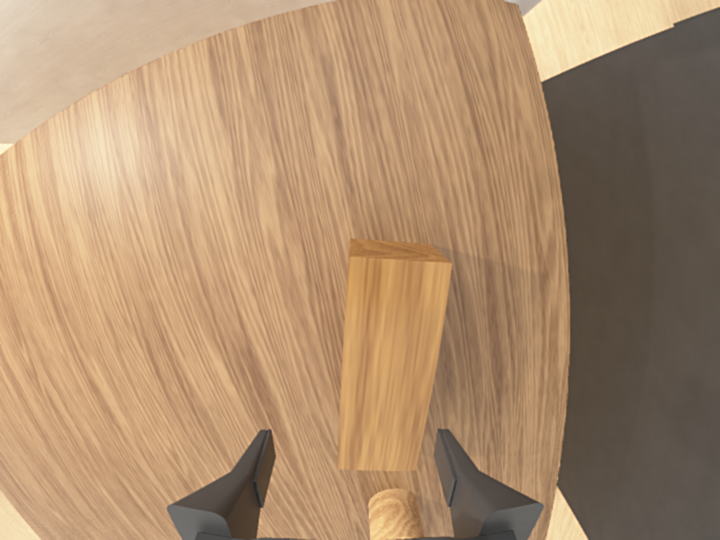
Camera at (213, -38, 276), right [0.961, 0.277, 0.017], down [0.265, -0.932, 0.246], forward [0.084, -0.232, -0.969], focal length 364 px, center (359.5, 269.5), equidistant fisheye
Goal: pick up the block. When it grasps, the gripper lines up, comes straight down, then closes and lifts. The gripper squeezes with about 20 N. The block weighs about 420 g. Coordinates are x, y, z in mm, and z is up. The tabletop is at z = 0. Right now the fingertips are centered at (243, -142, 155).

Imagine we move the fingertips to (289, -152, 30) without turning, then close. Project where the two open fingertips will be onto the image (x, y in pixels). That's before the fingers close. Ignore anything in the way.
(362, 358) and (452, 355)

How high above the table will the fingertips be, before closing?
30 mm

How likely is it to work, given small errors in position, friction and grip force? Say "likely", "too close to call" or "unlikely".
unlikely
